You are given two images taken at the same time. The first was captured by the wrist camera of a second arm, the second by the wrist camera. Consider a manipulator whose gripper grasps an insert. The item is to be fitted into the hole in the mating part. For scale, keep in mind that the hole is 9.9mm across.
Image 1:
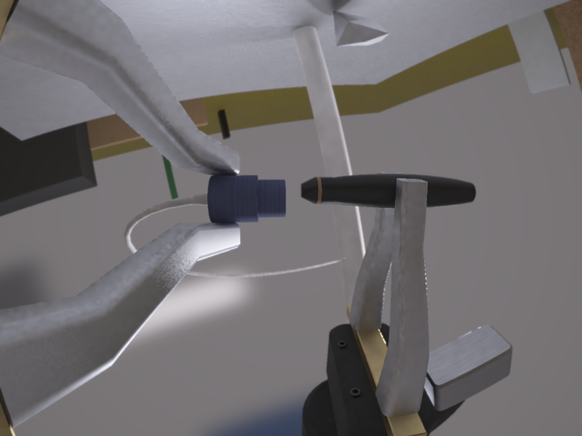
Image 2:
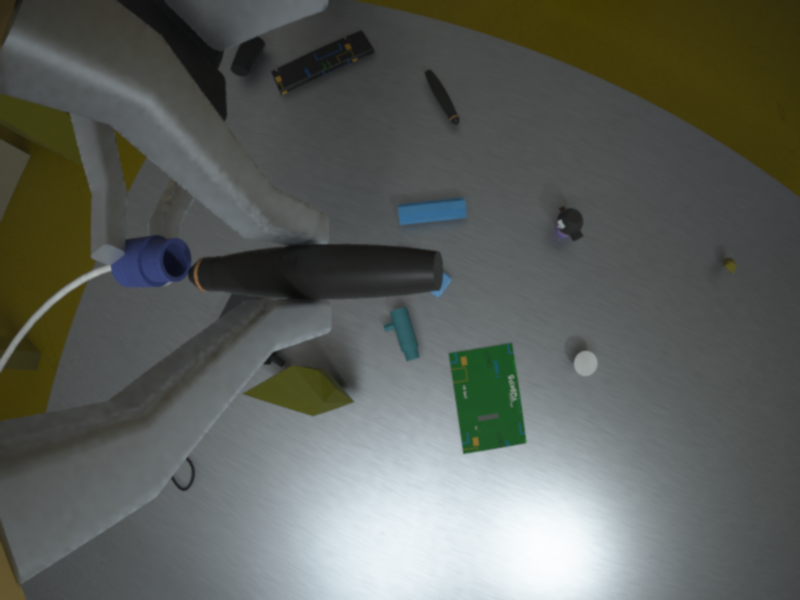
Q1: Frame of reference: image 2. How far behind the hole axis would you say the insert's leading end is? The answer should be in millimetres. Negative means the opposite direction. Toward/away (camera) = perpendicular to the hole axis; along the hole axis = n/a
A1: 2
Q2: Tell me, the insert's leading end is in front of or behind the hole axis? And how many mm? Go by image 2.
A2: 2 mm behind
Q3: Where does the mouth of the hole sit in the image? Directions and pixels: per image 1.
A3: (284, 198)
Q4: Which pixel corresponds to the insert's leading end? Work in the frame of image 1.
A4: (301, 190)
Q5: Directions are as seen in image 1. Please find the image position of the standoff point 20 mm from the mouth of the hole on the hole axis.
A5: (344, 198)
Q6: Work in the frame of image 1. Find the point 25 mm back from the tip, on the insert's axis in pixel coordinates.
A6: (371, 190)
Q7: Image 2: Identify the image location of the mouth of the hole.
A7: (176, 259)
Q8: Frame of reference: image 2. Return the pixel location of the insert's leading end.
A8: (193, 274)
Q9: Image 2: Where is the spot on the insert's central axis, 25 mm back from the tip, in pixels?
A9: (263, 272)
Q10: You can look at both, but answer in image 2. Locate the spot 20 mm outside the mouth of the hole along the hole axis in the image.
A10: (226, 256)
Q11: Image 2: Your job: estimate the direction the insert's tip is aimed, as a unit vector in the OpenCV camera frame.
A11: [-0.94, -0.02, 0.33]
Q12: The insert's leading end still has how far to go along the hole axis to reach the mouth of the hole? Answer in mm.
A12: 6 mm
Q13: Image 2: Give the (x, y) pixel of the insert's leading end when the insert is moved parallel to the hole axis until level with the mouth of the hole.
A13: (180, 275)
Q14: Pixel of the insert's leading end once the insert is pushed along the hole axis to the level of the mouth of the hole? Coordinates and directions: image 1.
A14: (284, 190)
